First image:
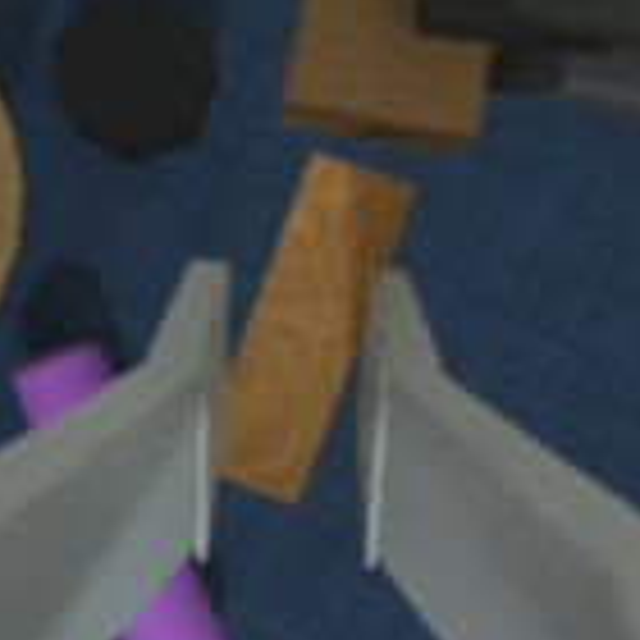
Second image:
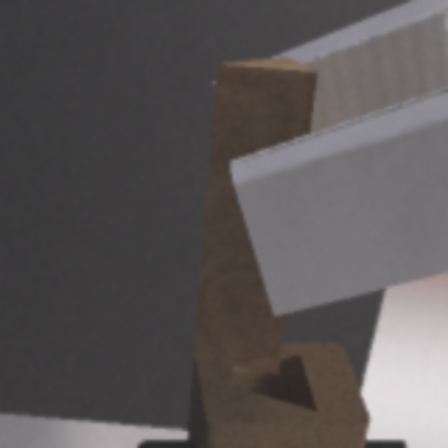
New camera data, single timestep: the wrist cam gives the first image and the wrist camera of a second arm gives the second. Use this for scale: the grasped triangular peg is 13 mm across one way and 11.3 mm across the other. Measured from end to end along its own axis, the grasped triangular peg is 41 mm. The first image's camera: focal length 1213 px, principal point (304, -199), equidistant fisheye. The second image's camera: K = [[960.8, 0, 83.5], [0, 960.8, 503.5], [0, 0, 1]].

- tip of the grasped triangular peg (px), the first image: (365, 173)
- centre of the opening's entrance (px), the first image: (372, 130)
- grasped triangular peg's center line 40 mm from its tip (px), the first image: (250, 474)
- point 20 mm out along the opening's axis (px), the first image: (340, 295)
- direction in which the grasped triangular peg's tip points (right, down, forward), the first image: [0.35, -0.87, 0.36]
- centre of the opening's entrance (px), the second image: (278, 381)
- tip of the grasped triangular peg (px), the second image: (241, 357)
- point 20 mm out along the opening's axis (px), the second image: (297, 264)
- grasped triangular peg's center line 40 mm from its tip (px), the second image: (273, 71)
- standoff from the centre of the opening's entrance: 4.7 mm
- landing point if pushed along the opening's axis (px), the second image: (238, 383)
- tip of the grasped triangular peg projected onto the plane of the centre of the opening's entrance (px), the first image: (372, 135)
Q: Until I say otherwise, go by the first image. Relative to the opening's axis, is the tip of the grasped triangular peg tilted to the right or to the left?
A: right
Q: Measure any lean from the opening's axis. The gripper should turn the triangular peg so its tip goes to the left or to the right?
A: So the tip goes to the left.
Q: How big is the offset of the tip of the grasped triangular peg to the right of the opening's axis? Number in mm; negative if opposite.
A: 0.2
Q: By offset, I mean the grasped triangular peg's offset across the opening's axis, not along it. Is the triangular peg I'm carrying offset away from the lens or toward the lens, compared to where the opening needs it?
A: It's offset away from the lens.
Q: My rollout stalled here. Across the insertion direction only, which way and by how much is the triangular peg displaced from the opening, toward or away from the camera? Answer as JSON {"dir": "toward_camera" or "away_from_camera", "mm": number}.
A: {"dir": "away_from_camera", "mm": 6.3}
